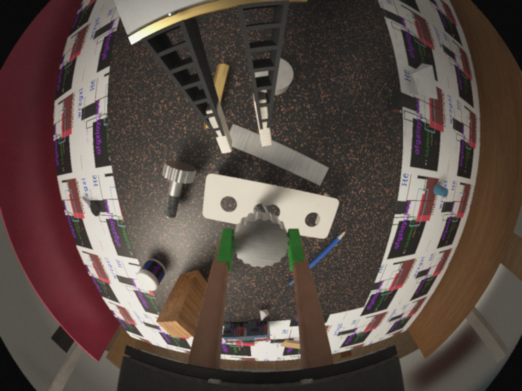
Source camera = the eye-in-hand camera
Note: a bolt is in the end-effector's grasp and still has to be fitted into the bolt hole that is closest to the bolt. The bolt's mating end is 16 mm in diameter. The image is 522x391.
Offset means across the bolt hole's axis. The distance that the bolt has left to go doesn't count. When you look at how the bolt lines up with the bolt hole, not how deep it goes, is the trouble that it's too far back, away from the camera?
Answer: No
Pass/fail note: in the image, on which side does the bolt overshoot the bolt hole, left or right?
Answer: Left
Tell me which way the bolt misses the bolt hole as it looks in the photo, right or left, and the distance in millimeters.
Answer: Left, 11.0 millimeters
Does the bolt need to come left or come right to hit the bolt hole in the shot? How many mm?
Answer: Right, 11.0 mm
